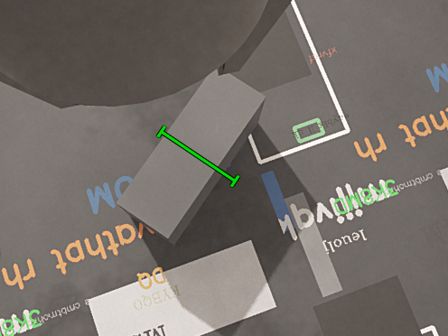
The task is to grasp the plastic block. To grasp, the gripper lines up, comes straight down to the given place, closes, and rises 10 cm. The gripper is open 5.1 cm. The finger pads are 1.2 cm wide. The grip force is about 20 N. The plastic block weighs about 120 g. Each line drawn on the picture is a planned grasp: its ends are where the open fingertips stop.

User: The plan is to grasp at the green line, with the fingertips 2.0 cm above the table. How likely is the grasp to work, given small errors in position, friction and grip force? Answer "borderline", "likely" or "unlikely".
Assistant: likely
